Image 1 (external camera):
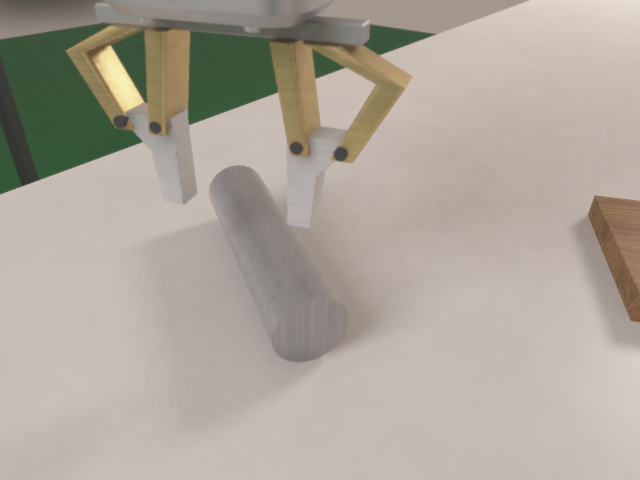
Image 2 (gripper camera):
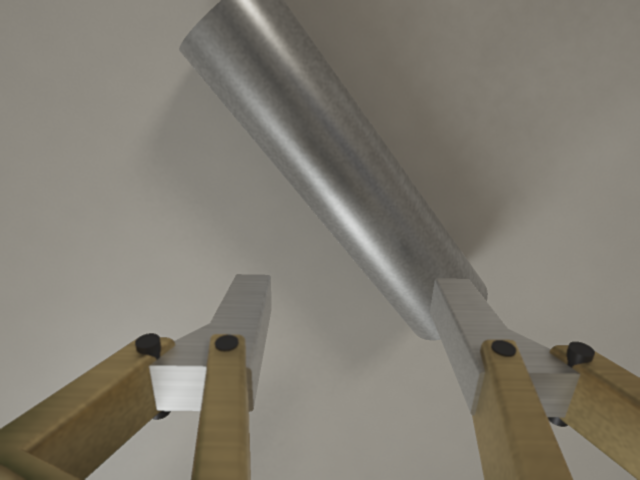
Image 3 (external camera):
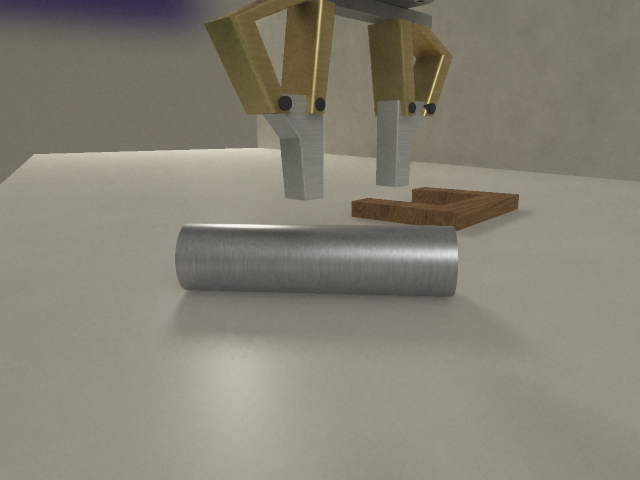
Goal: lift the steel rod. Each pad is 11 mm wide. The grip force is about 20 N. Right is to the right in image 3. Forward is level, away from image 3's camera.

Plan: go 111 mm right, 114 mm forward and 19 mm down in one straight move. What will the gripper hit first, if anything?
Nothing
